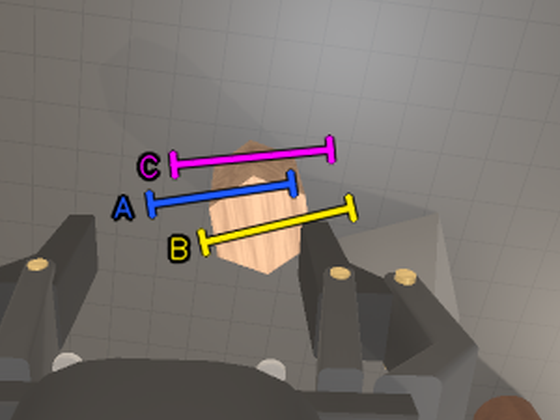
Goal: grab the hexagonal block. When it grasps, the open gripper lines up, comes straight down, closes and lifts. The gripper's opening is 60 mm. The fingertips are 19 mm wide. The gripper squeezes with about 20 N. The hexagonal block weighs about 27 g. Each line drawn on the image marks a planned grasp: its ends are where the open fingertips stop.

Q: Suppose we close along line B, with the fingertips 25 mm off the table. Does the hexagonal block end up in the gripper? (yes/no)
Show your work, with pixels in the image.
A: Open fingertips: [203, 242] and [351, 207]
Way in: clear.
The fingers overlap it by 17 mm from their tips.
Width at the pads: 34 mm
Once gripped, the pads press on it head-on.
Weight: about 27 g
Center of mass: [258, 203], 10 mm horizontally from the middle of where it's gripped
The pads can hold that.
Answer: yes
